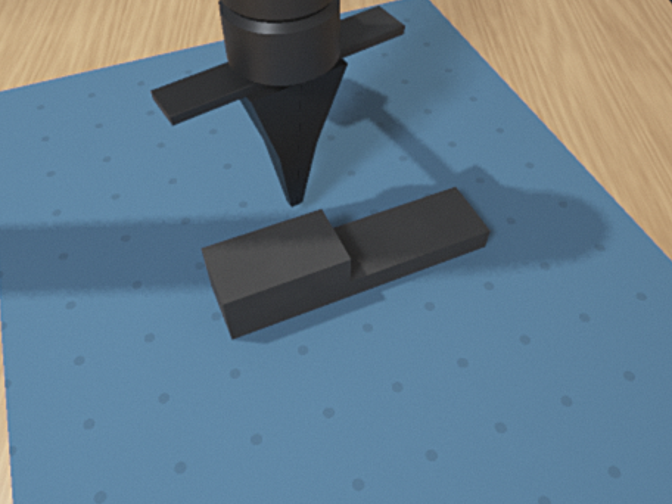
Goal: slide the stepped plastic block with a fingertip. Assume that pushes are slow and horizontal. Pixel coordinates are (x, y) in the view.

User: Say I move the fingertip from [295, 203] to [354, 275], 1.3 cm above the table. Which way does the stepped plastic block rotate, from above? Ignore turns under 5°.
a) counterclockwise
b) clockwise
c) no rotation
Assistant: b

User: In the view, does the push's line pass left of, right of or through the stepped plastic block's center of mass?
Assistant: Right of it

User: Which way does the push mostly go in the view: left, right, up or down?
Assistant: down
